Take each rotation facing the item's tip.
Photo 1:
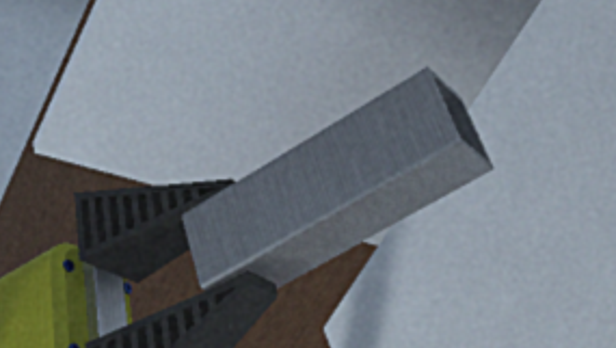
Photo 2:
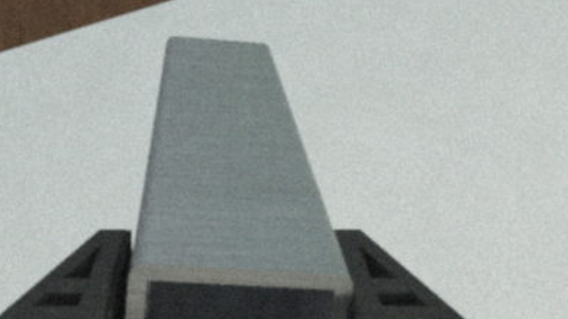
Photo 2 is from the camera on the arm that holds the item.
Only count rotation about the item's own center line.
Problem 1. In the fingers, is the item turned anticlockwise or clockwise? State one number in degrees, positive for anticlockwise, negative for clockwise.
6
